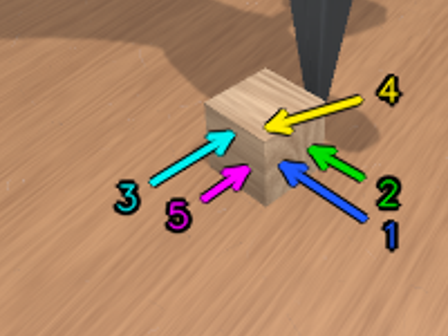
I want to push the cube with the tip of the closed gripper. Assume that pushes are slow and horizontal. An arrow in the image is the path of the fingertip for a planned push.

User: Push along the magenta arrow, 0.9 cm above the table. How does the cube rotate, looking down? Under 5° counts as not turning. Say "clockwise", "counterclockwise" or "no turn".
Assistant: no turn
